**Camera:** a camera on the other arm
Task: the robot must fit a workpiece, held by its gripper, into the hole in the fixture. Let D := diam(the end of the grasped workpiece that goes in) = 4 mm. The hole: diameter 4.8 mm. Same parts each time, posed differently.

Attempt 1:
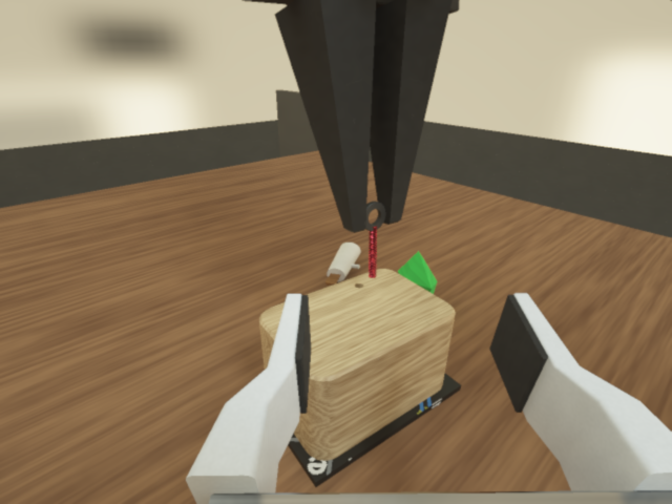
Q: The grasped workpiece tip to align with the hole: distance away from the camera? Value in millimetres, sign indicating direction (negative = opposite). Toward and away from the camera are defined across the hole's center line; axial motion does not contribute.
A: 7.6
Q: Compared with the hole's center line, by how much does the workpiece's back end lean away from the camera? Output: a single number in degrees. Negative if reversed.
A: 2.5
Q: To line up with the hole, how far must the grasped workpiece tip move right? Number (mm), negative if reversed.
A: -6.6
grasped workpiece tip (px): (372, 276)
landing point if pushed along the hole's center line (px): (371, 293)

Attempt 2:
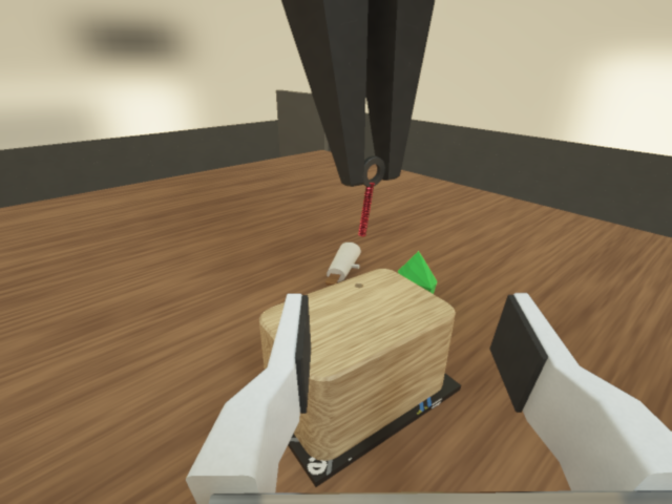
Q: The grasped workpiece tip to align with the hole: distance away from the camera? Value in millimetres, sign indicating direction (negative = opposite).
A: 0.9
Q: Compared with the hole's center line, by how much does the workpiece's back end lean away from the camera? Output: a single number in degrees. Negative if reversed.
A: 0.6
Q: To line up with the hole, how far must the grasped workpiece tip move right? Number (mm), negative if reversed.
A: -0.6
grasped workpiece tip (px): (362, 235)
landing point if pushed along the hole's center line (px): (360, 286)

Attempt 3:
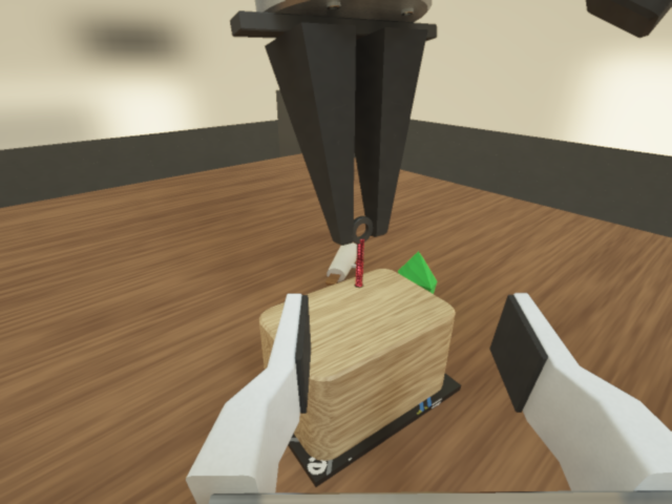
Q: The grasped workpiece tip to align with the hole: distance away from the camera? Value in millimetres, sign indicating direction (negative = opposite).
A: 0.0
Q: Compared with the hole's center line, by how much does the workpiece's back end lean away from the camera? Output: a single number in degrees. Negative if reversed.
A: 0.0
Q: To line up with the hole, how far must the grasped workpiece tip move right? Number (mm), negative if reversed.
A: 0.0
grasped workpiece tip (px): (359, 285)
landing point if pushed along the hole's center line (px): (359, 285)

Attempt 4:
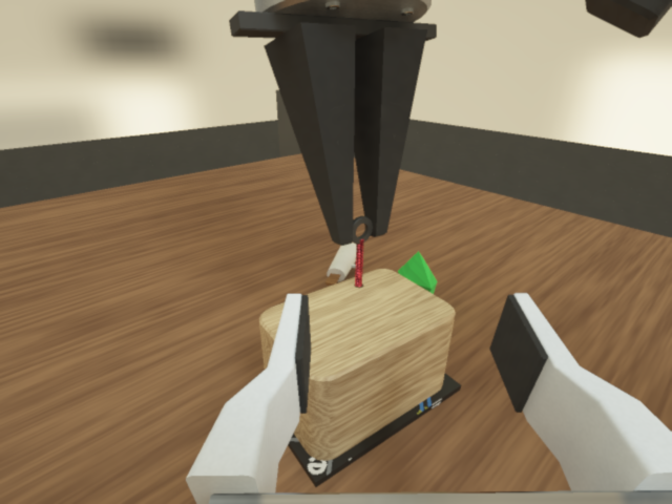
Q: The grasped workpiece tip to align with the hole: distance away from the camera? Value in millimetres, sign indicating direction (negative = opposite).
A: 0.2
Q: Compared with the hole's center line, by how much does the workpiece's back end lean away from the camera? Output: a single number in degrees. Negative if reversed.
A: 0.1
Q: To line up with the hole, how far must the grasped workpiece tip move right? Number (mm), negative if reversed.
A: 0.3
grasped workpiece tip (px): (358, 285)
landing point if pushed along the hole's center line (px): (358, 285)

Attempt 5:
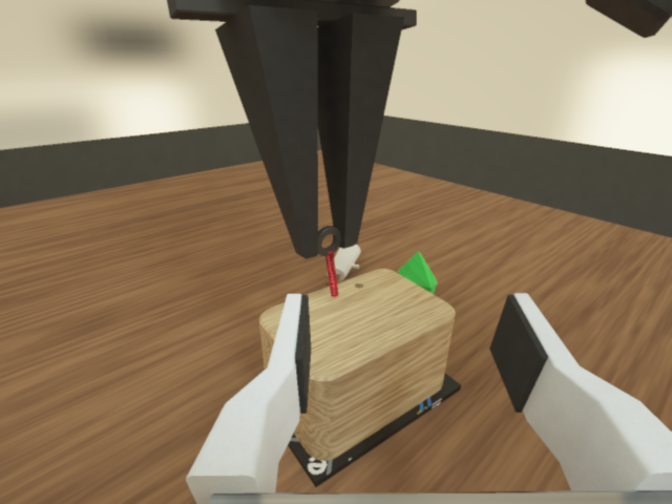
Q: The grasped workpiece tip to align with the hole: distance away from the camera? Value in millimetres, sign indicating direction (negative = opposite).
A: 15.0
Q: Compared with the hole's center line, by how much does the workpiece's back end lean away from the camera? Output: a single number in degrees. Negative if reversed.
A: -8.0
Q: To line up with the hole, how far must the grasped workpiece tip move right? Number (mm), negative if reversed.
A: 12.1
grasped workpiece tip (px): (334, 295)
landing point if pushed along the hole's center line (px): (334, 300)

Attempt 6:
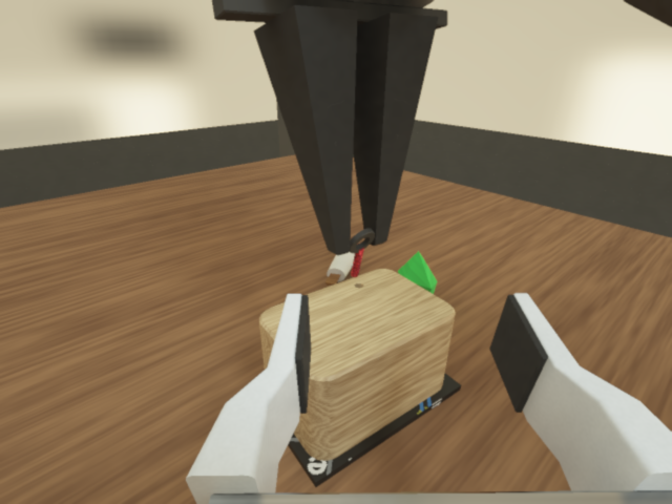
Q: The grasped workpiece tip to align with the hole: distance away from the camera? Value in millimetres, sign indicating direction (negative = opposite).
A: 1.9
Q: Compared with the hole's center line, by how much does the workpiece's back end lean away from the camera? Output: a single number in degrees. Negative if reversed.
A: -32.1
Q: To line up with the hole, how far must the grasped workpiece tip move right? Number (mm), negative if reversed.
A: 2.4
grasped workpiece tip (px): (354, 274)
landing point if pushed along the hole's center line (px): (354, 287)

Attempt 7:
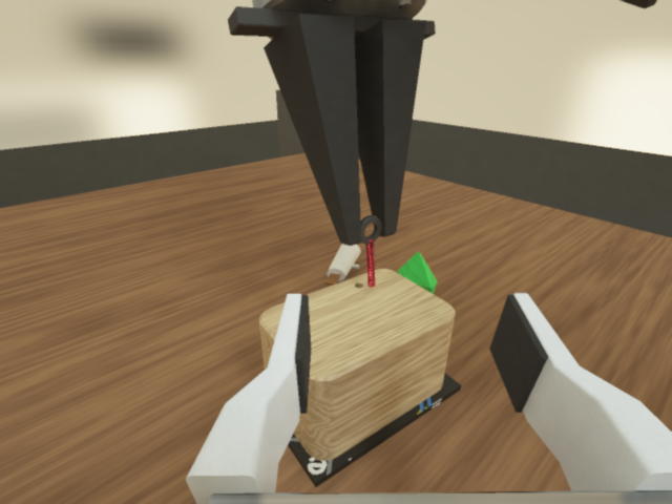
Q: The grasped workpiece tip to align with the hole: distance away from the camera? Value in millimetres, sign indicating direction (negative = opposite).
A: 4.7
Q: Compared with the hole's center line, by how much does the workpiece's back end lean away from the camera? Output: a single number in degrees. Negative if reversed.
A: -2.9
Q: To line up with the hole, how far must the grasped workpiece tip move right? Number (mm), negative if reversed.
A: -6.5
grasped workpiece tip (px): (371, 285)
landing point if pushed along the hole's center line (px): (371, 290)

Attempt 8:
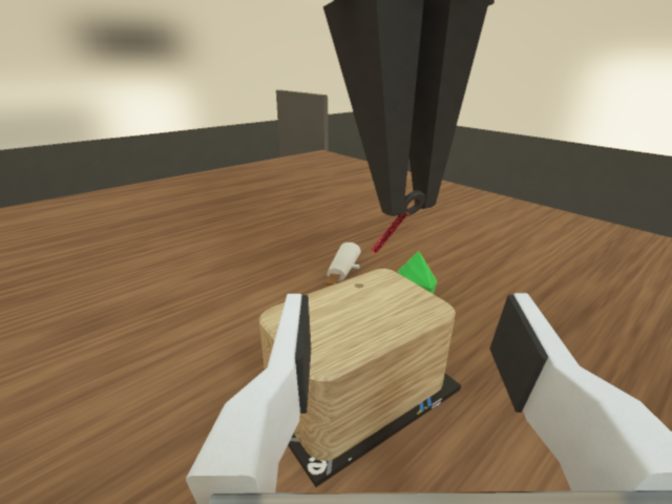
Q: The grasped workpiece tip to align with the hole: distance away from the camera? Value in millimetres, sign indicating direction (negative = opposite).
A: -5.1
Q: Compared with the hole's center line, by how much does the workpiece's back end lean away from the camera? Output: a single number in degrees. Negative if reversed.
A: -0.3
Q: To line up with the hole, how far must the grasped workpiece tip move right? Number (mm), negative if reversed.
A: -7.0
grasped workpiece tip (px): (374, 251)
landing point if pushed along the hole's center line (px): (372, 281)
